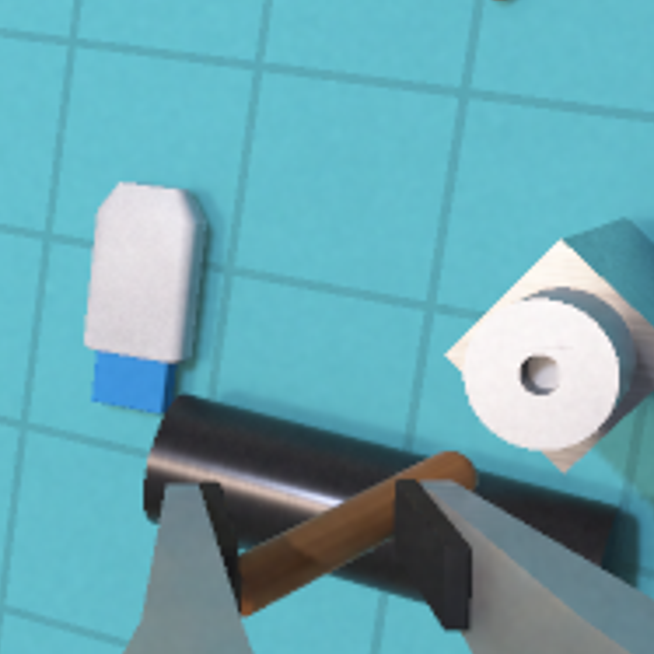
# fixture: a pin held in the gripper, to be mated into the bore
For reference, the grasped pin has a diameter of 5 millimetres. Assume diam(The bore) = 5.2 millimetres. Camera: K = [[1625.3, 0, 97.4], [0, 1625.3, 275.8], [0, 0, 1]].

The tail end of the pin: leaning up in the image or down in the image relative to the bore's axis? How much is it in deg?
14.2° down
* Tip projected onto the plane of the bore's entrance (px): [550, 393]
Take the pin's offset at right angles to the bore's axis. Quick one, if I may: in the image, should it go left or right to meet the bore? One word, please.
left
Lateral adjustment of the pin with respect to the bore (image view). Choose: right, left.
Left
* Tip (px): [467, 467]
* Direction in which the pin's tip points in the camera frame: [0.79, -0.29, 0.54]
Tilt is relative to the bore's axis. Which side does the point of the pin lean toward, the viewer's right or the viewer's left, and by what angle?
The viewer's right, 29.6°
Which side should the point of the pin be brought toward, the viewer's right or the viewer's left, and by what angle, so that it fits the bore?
The viewer's left, 29.6°
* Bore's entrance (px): [539, 374]
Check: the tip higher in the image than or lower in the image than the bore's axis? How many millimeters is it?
2 mm lower
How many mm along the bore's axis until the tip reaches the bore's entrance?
Unclear from nearly end-on: roughly 45 to 67 mm. A look from the side would settle it.
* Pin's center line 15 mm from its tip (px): [356, 526]
